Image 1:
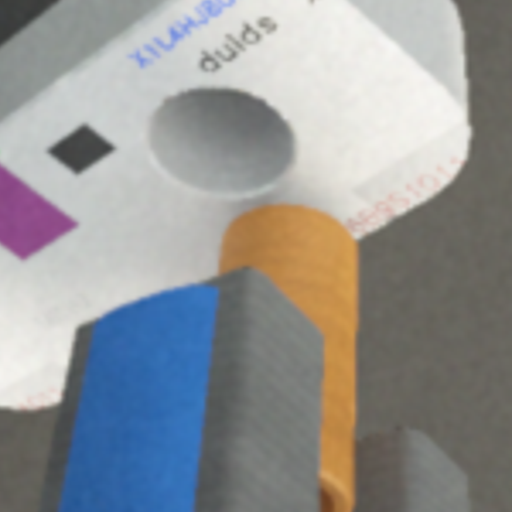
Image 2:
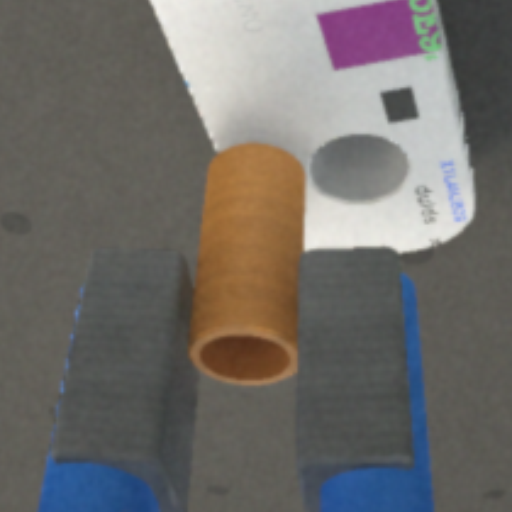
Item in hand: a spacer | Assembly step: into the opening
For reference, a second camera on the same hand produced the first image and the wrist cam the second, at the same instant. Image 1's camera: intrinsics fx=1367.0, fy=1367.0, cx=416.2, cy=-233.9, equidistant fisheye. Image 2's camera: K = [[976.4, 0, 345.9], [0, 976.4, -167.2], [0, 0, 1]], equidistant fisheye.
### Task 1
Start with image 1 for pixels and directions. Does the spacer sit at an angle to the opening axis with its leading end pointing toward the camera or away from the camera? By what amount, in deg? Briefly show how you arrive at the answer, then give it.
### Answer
Leading end at [289, 250]
10 mm back along its center line: [282, 338]
If it were straight, that would be at [282, 338]
The difference has a component of 0.0 px toward the camera
At about 7.44 px/mm, that's 0.0 / 7.44 = 0.0 mm
Its rear end leans asin(0.0 / 10) = 0° that way
Answer: 0°
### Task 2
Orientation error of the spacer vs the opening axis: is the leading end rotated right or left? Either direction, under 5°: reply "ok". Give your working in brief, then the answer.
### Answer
Leading end at [289, 250]
10 mm back along its center line: [282, 338]
If it were straight, that would be at [282, 338]
The difference has a component of 0.0 px right
At about 12.25 px/mm, that's 0.0 / 12.25 = 0.0 mm
Its rear end leans asin(0.0 / 10) = 0° that way
Answer: ok
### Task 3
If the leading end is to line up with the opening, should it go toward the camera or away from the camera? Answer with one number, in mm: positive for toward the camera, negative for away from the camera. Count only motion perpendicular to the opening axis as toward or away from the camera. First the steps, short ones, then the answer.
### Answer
Image 1: leading end at [289, 250], opening at [220, 144]
Image 2: leading end at [256, 176], opening at [359, 170]
Let g be the gap along the axis, d the offset away from image 1's camera, and s the offset to the right in image 1
s ≈ 6.7 mm
In image 1 it looks 8.4 mm out along the axis: 0.69 g + 0.72 d - 0.03 s = 8.4
In image 2 it looks 0.4 mm out along the axis: 0.73 g - 0.41 d + 0.54 s = 0.4
Solving: g = 1.5 mm, d = 10.5 mm
Answer: 10.5
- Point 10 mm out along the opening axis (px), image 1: [208, 231]
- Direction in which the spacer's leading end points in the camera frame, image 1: [-0.02, -0.46, 0.89]
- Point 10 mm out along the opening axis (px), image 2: [361, 232]
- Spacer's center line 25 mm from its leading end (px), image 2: [245, 347]
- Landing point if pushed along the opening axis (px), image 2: [257, 168]
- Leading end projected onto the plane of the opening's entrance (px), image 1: [289, 238]
